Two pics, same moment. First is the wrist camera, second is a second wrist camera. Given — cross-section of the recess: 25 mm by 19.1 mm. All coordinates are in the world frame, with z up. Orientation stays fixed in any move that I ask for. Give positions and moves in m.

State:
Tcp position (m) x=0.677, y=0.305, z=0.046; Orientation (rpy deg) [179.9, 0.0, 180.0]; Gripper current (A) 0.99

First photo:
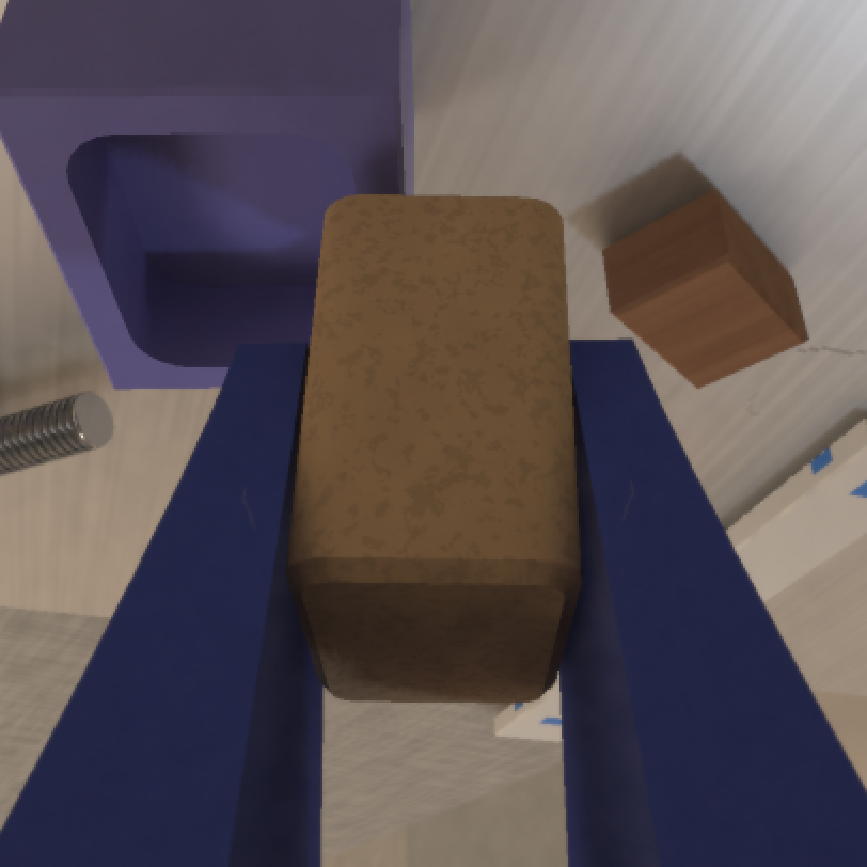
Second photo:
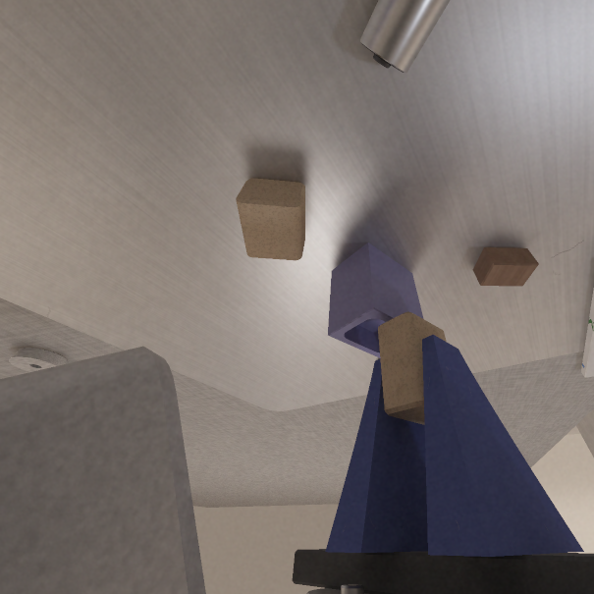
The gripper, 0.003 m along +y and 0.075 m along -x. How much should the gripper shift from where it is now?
x=-0.075, y=0.003, z=0.000
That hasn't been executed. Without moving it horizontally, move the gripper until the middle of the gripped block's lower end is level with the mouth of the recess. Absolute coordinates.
x=0.677, y=0.305, z=0.044
